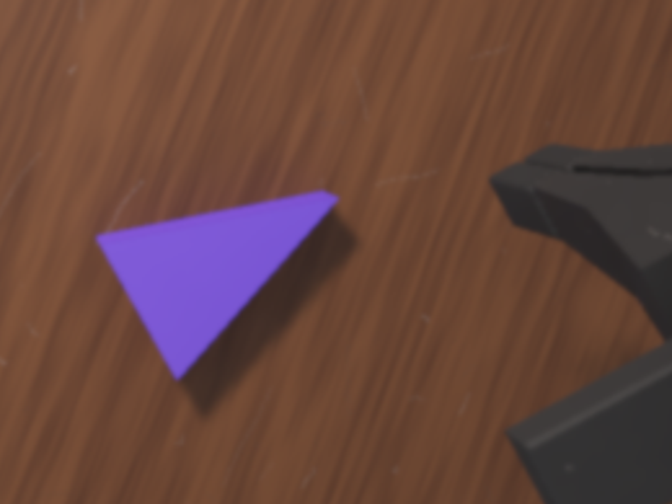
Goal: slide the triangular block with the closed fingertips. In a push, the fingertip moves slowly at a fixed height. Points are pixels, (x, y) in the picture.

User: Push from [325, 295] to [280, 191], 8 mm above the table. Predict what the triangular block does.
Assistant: It slides, and turns counterclockwise by about 30° (seen from above).
